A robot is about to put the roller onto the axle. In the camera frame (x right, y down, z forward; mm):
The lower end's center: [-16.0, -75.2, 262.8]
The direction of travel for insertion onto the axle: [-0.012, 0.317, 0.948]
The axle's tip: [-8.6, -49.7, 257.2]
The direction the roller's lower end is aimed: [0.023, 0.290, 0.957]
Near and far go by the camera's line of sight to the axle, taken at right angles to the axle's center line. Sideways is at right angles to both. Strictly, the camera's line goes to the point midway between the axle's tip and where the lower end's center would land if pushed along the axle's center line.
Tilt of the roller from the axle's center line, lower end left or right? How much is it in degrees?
right, 2°
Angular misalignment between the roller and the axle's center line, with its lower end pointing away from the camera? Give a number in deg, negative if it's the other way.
+1
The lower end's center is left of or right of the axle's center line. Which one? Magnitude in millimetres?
left, 5.7 mm
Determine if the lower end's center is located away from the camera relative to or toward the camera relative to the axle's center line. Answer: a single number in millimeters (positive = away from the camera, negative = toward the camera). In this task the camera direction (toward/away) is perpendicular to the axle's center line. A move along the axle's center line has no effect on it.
+26.4
